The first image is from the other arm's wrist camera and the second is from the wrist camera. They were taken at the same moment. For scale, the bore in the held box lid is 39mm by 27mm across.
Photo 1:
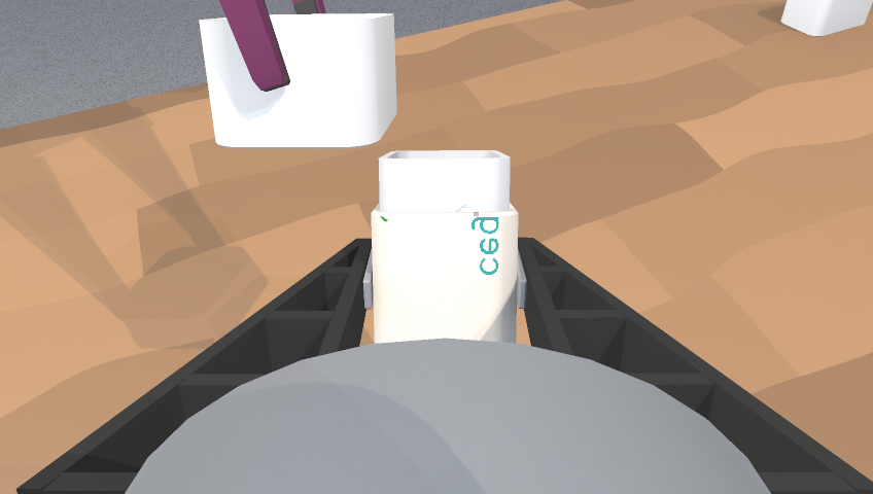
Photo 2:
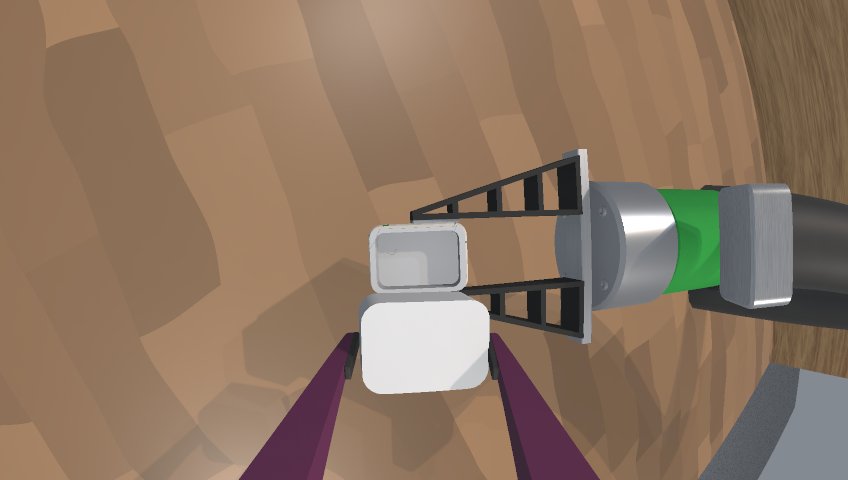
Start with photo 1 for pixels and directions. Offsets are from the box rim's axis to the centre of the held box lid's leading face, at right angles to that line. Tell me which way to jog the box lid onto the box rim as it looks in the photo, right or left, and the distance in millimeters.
Right, 27.1 millimeters
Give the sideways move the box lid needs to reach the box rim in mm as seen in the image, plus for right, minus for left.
+27.1 mm
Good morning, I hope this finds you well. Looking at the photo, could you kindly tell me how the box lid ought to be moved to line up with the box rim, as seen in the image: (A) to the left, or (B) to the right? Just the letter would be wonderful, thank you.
B
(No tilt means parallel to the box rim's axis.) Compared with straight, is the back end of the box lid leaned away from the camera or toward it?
Toward the camera
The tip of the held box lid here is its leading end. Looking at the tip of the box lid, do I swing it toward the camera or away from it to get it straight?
Toward
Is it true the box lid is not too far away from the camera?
No
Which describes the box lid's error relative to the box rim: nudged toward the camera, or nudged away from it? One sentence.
It's nudged away from the camera.
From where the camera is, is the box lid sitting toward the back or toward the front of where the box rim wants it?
back
